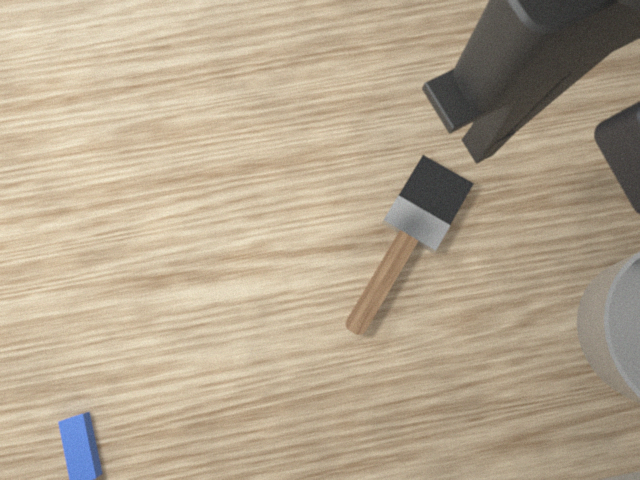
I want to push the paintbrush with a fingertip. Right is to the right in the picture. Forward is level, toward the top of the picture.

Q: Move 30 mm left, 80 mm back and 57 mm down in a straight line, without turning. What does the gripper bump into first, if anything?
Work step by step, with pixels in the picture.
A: Path of the gripper's tip: (477, 147) to (418, 277)
Height above the table: 114 mm to 57 mm
Nothing is in the way.
Answer: Nothing
